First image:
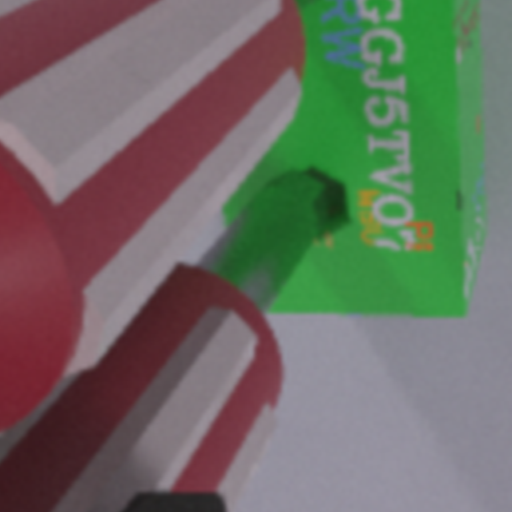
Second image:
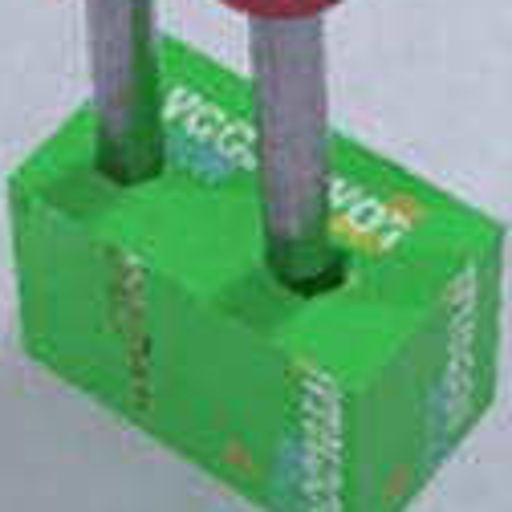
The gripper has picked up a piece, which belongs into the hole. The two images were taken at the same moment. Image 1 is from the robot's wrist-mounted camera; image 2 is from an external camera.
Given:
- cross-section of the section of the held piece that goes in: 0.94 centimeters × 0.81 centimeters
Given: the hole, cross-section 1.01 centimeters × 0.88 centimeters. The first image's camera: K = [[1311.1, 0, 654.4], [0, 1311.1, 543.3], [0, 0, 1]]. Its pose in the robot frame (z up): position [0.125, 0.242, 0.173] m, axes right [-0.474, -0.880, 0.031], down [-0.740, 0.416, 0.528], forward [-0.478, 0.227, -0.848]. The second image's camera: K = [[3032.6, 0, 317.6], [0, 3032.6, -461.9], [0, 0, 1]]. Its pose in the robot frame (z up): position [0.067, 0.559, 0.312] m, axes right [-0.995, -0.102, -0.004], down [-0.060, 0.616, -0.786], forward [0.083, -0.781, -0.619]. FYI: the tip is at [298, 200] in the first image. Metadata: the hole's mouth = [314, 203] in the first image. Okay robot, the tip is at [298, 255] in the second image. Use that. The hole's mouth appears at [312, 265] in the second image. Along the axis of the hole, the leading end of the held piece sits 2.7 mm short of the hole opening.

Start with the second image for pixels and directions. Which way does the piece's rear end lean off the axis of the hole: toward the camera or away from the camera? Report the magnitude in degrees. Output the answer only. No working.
0°
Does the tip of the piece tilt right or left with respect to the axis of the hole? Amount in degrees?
1° right
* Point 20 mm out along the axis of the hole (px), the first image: [284, 251]
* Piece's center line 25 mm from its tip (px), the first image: [253, 259]
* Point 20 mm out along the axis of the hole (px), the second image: [312, 165]
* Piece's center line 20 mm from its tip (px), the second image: [293, 155]
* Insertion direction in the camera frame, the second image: [0.00, 0.79, 0.62]
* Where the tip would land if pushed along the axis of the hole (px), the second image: [298, 269]
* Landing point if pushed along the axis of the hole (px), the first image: [302, 194]
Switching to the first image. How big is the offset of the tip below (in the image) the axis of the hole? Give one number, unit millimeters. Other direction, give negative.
-1.3
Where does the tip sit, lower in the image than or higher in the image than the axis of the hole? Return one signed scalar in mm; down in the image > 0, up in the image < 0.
-1.3
